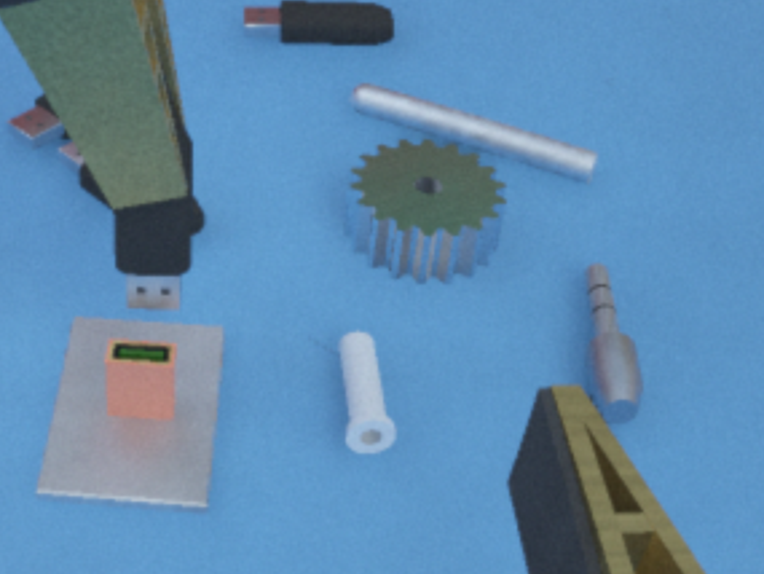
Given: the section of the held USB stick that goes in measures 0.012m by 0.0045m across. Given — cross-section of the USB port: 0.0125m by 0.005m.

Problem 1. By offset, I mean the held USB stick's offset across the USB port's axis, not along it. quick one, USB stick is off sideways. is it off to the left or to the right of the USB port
to the right
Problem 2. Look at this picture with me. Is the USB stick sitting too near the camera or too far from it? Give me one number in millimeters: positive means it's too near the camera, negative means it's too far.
-9 mm
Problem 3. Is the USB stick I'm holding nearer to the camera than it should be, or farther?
It's farther than it should be.
